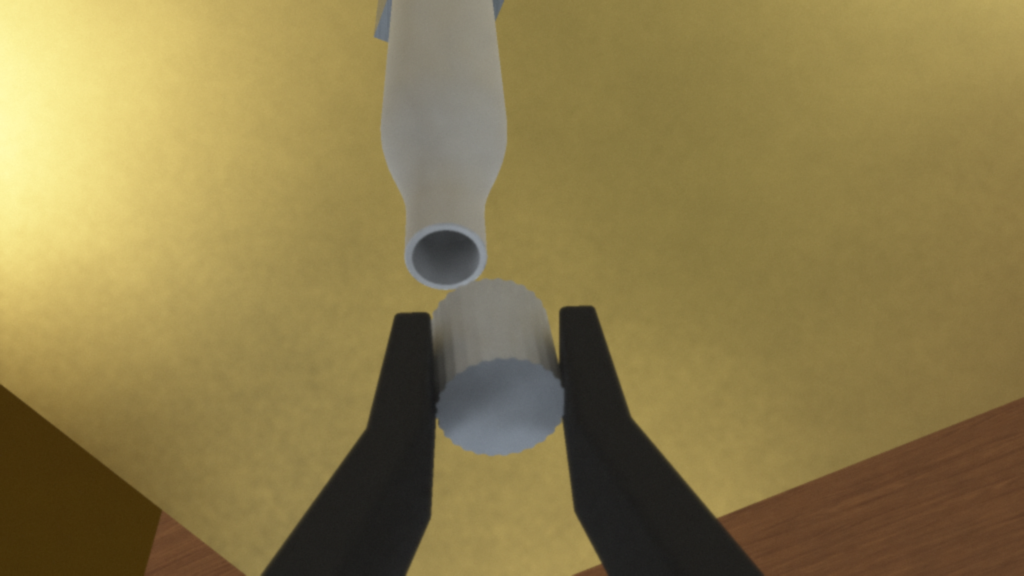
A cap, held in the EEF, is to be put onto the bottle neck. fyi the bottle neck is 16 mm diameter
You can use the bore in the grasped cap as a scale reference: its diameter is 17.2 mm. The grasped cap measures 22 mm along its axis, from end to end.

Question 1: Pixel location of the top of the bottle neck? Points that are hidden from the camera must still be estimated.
(446, 258)
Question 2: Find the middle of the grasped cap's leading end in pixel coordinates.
(488, 326)
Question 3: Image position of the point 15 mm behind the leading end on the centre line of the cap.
(497, 381)
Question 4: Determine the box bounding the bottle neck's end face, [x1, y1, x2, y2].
[404, 223, 487, 290]
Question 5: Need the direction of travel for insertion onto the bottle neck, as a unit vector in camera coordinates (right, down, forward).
[-0.06, -0.61, 0.79]
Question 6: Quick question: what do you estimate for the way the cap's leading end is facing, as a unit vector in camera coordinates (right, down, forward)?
[-0.11, -0.58, 0.81]
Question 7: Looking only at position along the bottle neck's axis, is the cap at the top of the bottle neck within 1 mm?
No
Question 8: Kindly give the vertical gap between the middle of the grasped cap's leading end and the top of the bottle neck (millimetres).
20
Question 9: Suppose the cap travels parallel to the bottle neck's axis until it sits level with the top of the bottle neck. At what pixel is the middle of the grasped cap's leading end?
(484, 259)
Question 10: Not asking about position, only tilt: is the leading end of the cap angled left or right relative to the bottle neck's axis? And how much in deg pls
3° left
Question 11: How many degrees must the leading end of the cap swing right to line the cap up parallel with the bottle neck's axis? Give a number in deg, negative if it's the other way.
3
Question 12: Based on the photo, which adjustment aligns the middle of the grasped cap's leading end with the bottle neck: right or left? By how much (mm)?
7 mm left
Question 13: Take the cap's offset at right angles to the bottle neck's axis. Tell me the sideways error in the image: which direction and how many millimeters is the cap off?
Right, 7 mm
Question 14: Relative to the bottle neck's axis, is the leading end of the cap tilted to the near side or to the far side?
Far side
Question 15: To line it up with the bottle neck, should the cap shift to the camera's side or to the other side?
the camera's side
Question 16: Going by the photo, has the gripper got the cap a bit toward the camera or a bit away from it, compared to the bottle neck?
A bit away from the camera, 1 mm.
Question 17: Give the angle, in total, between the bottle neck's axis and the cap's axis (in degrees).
4
